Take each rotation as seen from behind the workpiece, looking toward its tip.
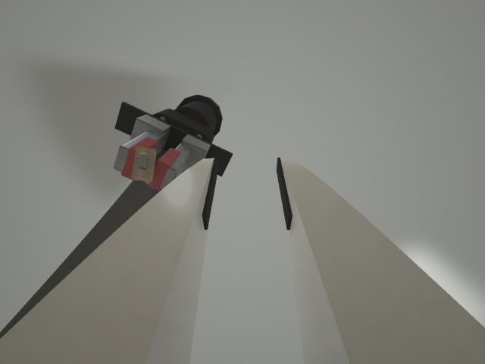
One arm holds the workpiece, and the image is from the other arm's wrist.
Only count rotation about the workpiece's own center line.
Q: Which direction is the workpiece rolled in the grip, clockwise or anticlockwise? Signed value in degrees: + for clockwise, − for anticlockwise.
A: 18
